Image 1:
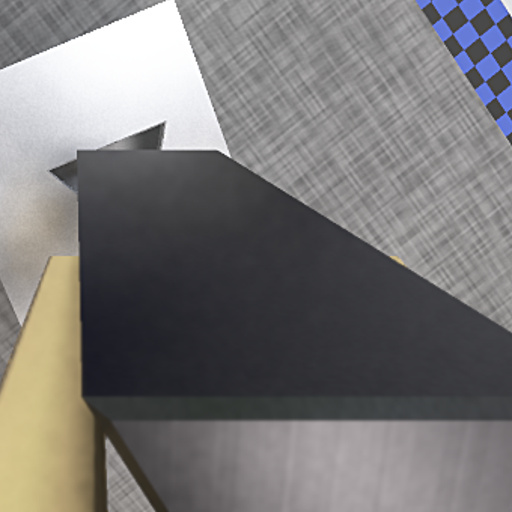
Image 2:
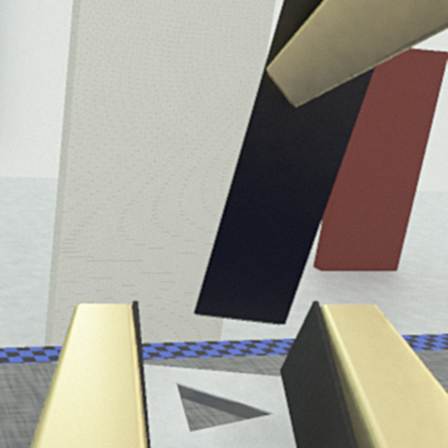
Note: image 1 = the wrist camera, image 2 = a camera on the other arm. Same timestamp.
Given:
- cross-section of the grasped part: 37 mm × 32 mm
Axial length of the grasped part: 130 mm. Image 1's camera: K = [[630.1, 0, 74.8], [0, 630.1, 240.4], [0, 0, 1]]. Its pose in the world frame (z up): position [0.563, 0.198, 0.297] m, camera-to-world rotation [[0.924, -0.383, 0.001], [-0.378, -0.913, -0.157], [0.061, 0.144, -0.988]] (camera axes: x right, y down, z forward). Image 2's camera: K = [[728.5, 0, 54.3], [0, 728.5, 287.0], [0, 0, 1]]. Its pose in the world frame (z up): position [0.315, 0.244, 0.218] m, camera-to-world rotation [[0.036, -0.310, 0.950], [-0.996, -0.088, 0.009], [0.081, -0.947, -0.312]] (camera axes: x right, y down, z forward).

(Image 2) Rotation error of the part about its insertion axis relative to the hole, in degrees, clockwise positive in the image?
+22

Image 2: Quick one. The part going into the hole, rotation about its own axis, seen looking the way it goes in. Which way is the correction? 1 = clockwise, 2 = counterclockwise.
2
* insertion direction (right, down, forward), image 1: [-0.06, -0.14, 0.99]
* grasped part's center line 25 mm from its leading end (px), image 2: (248, 250)
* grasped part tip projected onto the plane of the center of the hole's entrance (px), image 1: (123, 180)
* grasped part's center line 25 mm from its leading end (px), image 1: (156, 209)
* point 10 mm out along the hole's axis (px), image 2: (217, 385)

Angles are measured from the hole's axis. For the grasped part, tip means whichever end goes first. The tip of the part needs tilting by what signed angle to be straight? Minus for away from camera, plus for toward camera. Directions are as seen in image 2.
+5°

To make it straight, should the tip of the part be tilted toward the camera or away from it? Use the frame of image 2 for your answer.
The tip should be tilted 5° toward the camera.

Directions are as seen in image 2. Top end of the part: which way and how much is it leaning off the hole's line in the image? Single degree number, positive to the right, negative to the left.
7°
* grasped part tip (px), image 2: (230, 308)

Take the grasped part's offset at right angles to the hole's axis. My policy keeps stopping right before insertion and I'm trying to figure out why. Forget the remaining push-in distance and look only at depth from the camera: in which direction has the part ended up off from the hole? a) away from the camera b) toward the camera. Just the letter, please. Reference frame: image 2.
a

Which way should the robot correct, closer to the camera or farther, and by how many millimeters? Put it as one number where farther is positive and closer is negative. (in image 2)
-1.2 mm
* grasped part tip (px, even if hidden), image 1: (145, 188)
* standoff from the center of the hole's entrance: 42.9 mm
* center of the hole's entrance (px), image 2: (213, 408)
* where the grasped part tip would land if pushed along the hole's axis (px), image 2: (214, 406)
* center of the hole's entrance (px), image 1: (120, 180)
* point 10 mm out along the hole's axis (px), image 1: (124, 181)

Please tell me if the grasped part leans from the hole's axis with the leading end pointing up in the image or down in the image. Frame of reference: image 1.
up

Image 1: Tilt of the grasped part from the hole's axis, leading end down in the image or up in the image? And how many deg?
8° up
